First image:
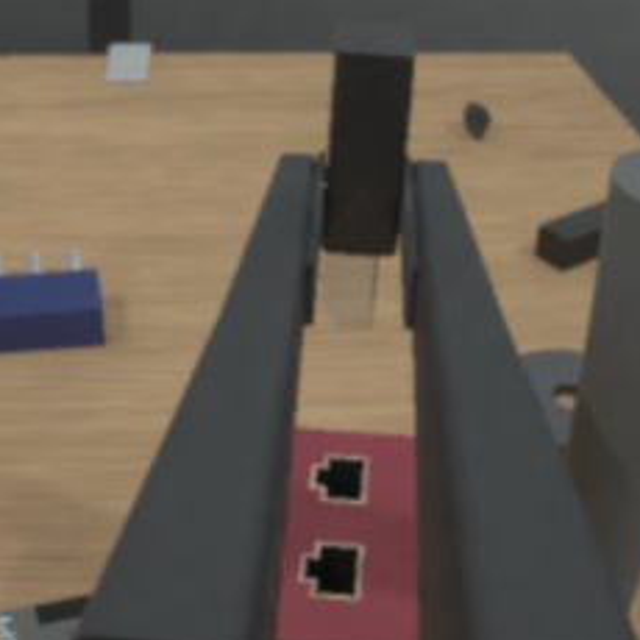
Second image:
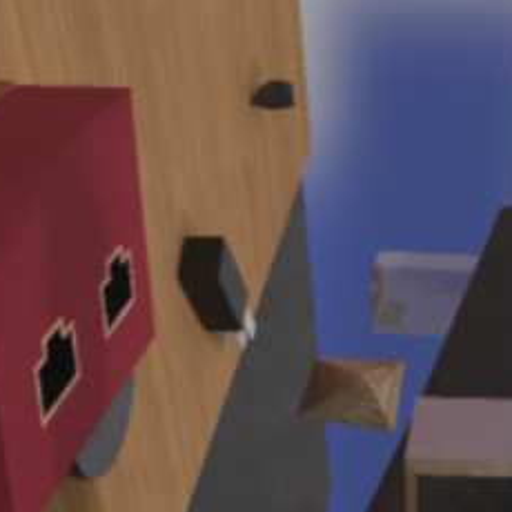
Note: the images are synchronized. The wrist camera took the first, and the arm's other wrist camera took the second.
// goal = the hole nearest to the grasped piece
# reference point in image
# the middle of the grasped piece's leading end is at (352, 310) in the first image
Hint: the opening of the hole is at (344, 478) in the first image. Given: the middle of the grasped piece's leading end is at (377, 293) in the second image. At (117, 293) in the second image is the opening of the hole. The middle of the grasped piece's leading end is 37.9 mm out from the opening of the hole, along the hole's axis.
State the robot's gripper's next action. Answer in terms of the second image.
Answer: Shift the grasped piece 1.1 mm down in the image. Then slide it straight in.
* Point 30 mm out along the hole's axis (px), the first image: (354, 350)
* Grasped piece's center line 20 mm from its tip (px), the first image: (361, 208)
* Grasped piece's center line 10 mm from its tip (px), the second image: (446, 296)
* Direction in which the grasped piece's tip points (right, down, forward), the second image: [-1.00, -0.05, 0.07]
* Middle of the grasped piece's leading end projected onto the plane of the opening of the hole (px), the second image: (118, 285)
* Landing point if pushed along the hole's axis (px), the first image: (340, 476)

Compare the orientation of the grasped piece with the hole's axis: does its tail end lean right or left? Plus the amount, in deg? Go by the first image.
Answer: 1 degree right

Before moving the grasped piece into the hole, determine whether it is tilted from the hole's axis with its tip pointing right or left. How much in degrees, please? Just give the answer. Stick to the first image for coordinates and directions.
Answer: 1 degree left

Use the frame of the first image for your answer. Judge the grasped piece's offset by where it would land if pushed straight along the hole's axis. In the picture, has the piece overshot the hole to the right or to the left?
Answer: It has overshot to the left.

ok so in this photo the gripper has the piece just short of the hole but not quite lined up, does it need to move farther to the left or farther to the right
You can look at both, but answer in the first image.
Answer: farther to the right
